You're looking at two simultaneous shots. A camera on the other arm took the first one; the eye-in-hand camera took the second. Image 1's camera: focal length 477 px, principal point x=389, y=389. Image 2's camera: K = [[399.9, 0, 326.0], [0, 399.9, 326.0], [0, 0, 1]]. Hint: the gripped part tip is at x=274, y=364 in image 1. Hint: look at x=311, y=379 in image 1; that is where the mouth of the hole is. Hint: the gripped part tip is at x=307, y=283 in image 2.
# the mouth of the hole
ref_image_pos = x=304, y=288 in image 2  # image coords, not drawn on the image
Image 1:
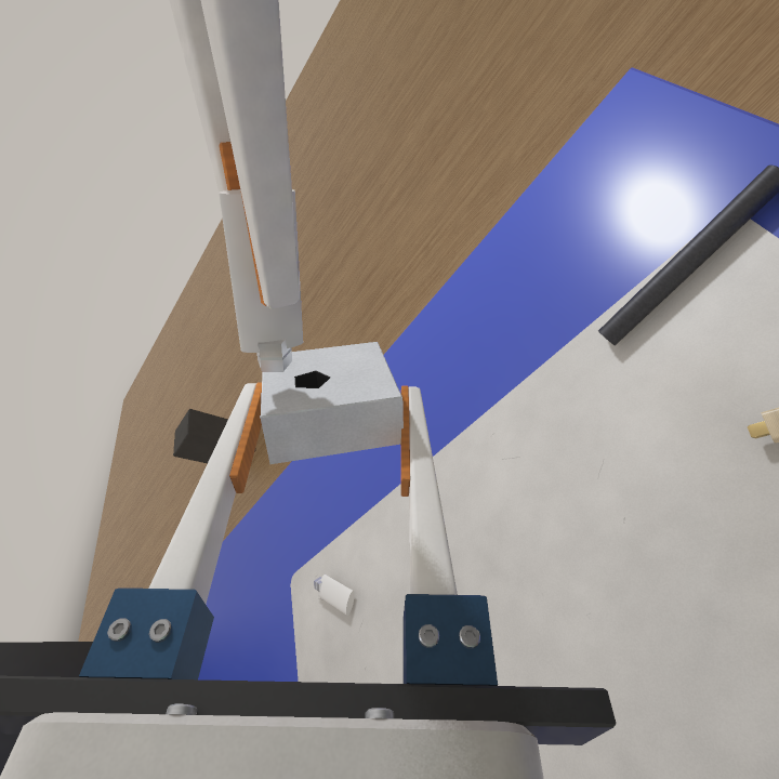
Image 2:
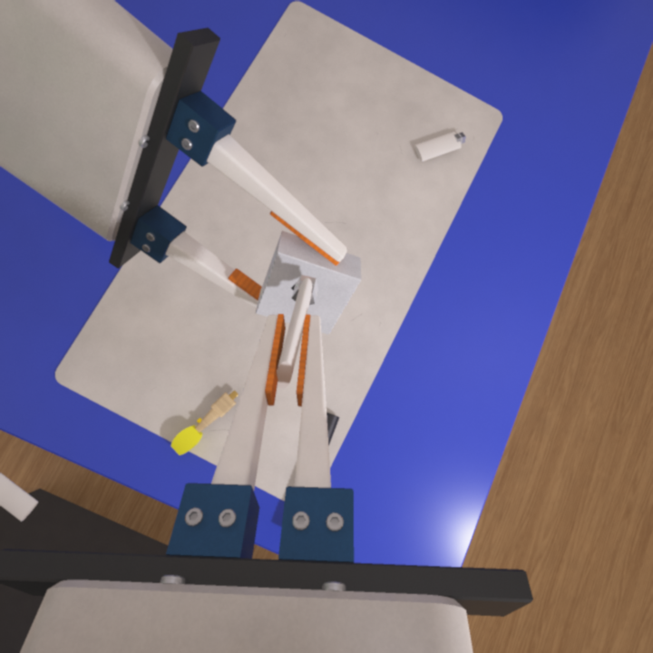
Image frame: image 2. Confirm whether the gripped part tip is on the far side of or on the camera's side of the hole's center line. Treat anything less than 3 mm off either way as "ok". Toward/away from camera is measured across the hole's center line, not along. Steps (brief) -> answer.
Image 2: tip at x=307, y=283, hole at x=304, y=288
Image 1: tip at x=274, y=364, hole at x=311, y=379
Let g be the gap along the axis, d the offset away from image 2's camera, and s the offset to the right in image 2
s ≈ 1.2 mm
In image 2 it looks -2.5 mm out along the axis: 0.66 g + 0.75 d = -2.5
In image 1 it looks -9.5 mm across the axis (right is positive): 0.97 d - 0.24 s = -9.5
Solving: g = 7.0 mm, d = -9.5 mm
=> camera's side
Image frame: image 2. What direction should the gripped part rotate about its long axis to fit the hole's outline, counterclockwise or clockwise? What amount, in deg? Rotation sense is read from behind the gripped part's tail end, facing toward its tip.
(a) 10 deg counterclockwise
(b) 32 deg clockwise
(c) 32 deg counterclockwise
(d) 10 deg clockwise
d
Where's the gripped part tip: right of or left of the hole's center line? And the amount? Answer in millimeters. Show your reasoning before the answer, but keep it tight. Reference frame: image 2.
Tip at x=307, y=283, hole at x=304, y=288
Gap along the axis ≈ 7.0 mm
Pushed straight in, it lands at x=308, y=272
Its miss has a component of 2.9 px right
Scale that way ≈ 2.31 px/mm
Offset = 2.9 / 2.31 = 1.3 mm
=> right, 1.3 mm
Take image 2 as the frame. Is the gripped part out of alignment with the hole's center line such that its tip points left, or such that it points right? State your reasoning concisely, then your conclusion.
Tip at x=307, y=283
30 mm back along its center line: x=293, y=339
If it were straight, that would be at x=301, y=337
The difference has a component of 8.2 px left
At about 2.77 px/mm, that's 8.2 / 2.77 = 3.0 mm
Its tail end leans asin(3.0 / 30) = 6° that way, so its tip points right
=> right
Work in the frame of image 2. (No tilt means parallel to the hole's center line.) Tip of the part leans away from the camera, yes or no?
No
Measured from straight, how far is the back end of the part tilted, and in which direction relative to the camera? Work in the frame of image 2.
3°, away from the camera
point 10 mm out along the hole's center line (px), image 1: x=307, y=349
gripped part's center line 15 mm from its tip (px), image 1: x=269, y=316
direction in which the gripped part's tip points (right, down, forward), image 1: [-0.05, 0.82, 0.56]
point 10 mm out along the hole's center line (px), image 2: x=302, y=304
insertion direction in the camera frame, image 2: [0.04, -0.73, 0.69]
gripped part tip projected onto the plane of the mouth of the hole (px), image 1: x=278, y=386
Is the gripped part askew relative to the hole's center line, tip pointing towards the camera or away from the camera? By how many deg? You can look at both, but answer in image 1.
away, 5 deg
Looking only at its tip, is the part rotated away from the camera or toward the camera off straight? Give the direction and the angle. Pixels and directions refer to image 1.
Away from the camera, 5°
